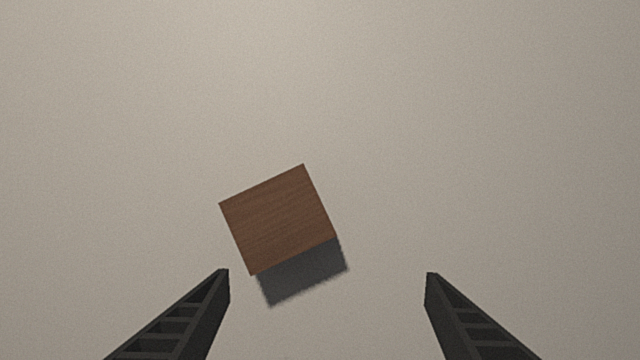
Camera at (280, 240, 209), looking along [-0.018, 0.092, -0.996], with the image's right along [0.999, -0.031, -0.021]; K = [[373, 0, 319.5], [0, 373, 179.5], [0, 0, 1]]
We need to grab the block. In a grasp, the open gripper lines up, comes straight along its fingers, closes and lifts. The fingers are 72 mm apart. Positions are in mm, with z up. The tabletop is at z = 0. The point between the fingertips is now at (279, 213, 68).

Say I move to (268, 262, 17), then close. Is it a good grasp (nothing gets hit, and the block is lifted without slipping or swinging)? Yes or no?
No

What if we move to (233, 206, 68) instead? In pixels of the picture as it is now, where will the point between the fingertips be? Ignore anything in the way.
(201, 309)

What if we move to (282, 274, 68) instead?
(329, 123)

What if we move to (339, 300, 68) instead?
(473, 53)

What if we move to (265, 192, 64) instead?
(289, 343)

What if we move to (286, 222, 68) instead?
(344, 261)

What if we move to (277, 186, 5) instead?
(323, 316)
